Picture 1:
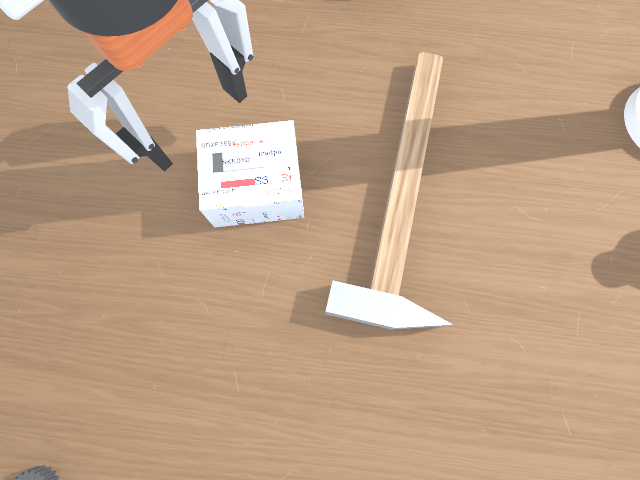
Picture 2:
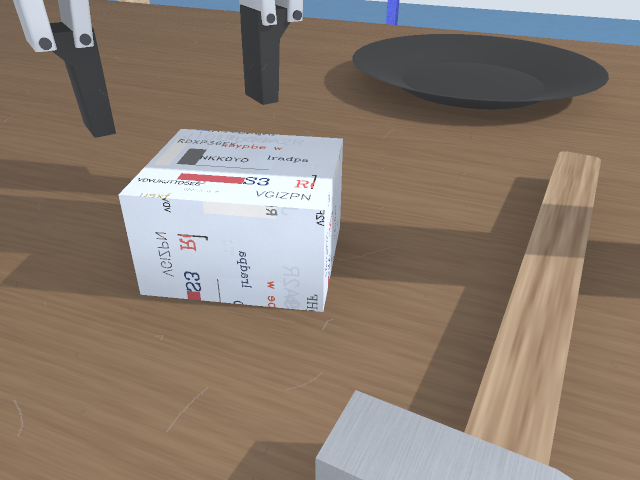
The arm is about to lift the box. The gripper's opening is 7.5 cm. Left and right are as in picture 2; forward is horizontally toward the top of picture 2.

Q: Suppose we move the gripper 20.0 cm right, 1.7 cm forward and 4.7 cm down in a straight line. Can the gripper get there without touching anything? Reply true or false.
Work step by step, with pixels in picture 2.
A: Path of the gripper's tip: [186, 112] to [549, 183]
Height above the table: 6.1 cm to 1.4 cm
After 4.3 cm, a finger hits the box at [194, 155].
Answer: false
